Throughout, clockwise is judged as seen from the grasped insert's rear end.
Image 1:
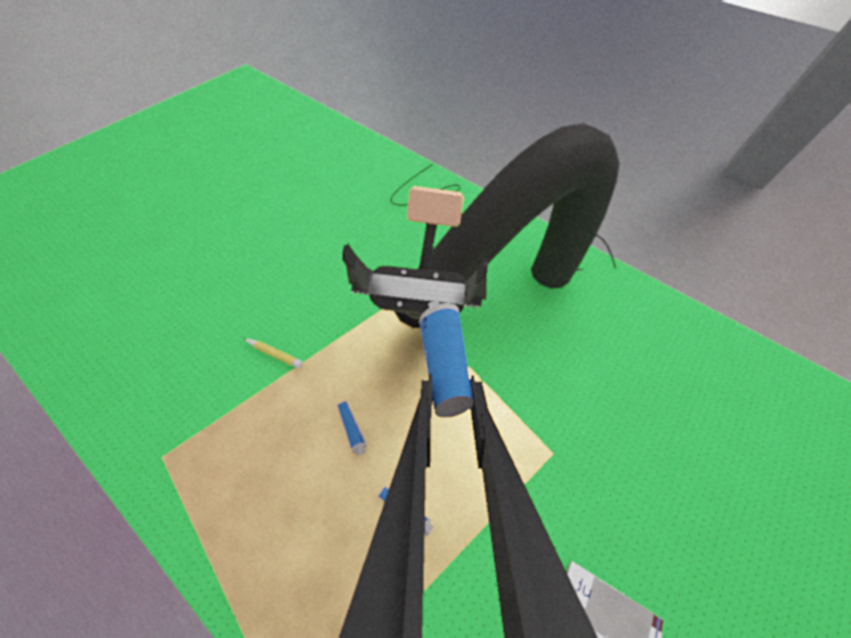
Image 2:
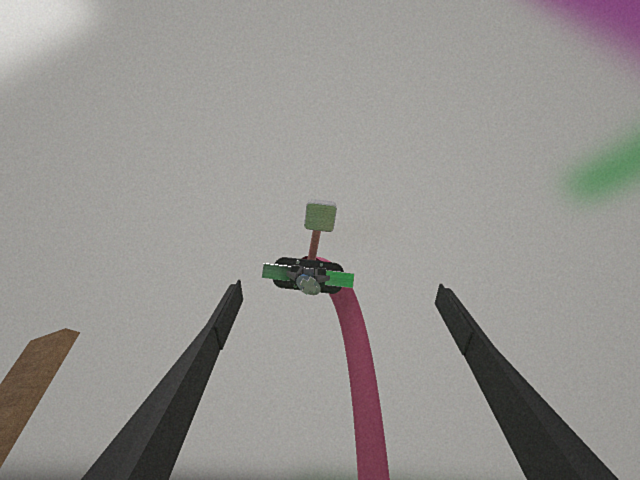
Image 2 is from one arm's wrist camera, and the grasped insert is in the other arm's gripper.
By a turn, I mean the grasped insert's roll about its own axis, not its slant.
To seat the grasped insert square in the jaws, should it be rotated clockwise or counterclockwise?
Clockwise
